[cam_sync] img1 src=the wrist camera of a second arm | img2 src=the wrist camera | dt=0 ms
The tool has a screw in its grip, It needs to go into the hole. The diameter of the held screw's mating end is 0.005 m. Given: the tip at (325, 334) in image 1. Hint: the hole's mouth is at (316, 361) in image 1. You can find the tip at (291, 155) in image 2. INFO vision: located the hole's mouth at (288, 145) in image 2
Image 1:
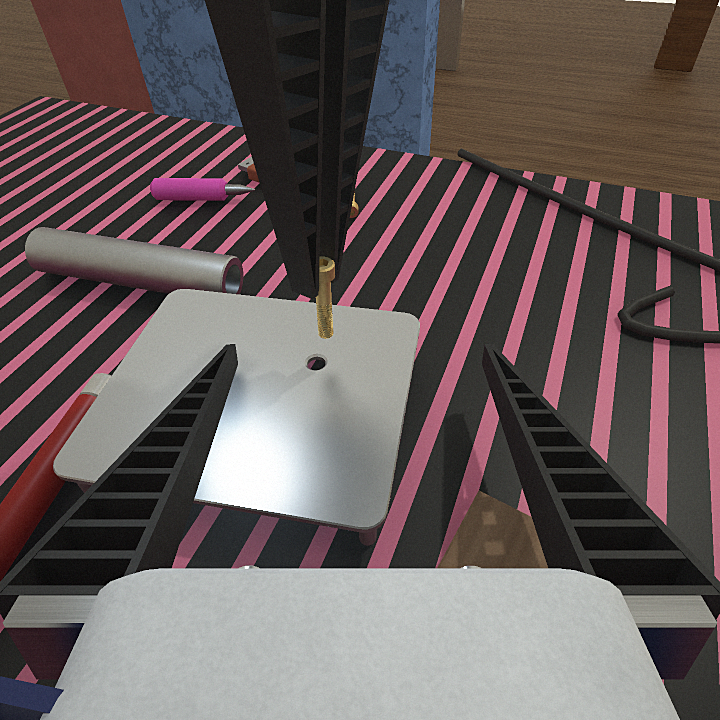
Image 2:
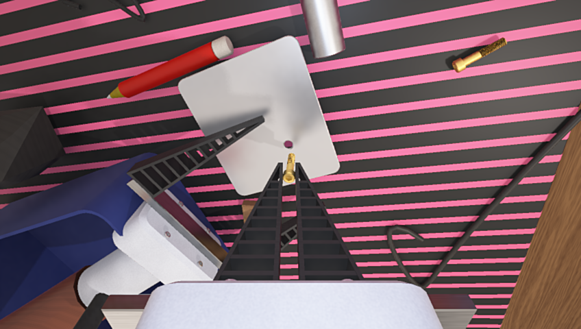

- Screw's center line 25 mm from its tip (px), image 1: (321, 270)
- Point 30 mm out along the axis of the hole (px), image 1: (307, 293)
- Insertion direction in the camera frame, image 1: [0.03, 0.69, 0.72]
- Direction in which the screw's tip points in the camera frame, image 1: [0.00, 0.71, 0.70]
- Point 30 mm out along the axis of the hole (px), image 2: (282, 166)
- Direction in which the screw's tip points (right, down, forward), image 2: [0.07, -0.53, 0.84]
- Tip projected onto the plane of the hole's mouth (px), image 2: (293, 148)
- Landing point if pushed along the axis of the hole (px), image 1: (328, 357)
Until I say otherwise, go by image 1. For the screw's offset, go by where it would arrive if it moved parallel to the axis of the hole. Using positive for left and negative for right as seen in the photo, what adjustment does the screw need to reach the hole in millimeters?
+4 mm
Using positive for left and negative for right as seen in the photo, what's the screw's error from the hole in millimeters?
-4 mm
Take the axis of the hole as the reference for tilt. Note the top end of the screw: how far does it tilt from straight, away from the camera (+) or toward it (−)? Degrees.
1.9°
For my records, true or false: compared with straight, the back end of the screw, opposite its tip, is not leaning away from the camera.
False
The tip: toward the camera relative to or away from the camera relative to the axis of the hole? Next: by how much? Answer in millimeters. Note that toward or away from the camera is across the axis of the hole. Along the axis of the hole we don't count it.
Away, 1 mm
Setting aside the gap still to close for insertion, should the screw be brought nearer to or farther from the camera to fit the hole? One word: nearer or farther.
nearer
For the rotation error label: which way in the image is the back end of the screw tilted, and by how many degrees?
Right, 1.7°
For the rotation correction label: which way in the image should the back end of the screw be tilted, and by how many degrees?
Left, 1.7°
